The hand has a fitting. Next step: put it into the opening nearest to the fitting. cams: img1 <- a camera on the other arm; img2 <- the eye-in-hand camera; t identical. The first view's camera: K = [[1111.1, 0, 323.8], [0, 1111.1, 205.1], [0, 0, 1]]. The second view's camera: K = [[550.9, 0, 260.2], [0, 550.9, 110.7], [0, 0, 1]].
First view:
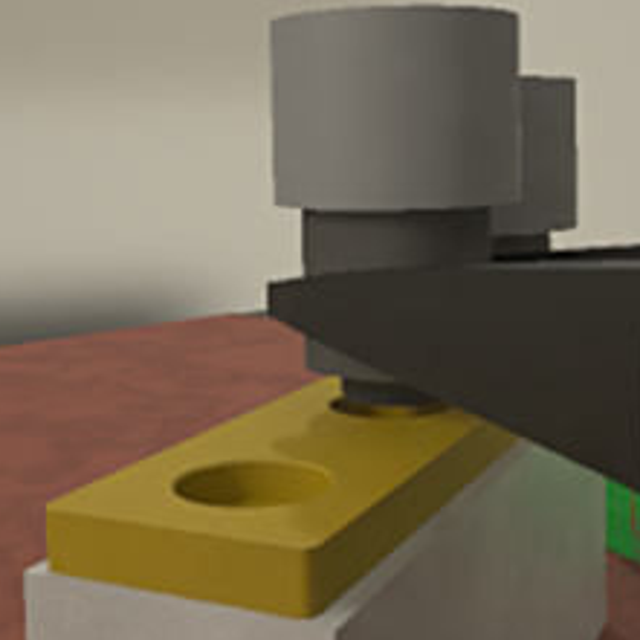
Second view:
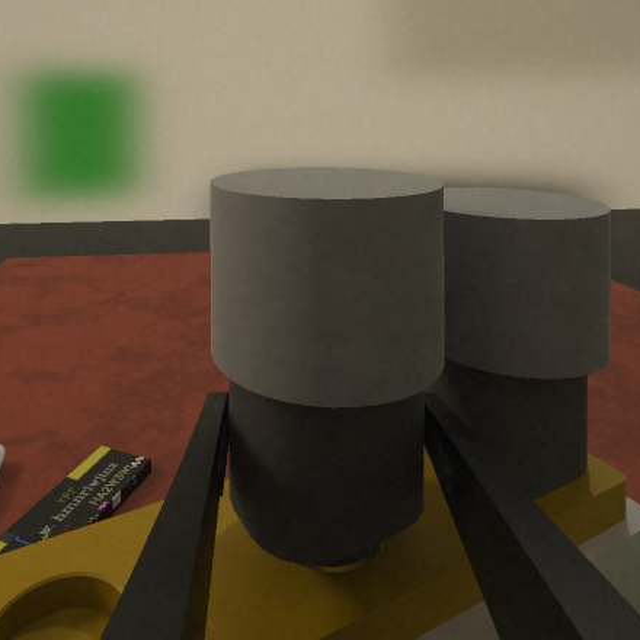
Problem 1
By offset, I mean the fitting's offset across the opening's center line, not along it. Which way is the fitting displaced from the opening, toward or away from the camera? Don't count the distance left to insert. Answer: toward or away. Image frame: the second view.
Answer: toward

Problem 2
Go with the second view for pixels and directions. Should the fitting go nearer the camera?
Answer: No
